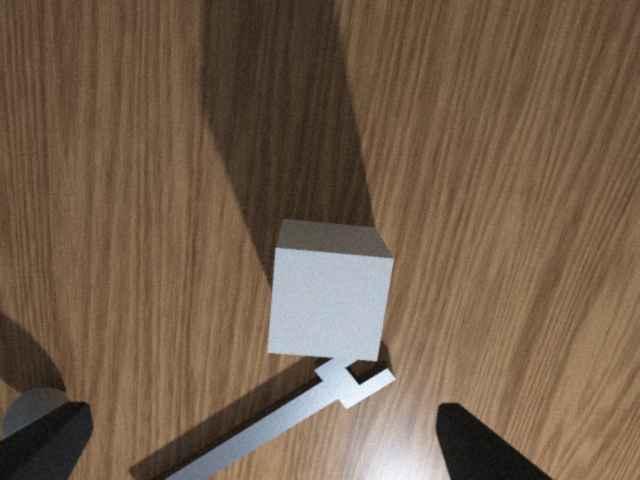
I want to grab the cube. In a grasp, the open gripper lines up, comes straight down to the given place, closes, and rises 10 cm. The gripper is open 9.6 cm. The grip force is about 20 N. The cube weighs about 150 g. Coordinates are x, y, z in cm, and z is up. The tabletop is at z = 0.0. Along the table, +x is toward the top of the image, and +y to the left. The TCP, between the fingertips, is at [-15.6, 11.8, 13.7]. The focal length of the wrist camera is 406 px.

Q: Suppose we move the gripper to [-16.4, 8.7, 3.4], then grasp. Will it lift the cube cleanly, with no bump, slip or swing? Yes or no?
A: Yes

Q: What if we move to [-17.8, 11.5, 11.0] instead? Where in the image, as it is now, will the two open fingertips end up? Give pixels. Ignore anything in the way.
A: [148, 412] and [415, 412]

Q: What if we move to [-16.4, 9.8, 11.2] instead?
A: [192, 382] and [469, 384]
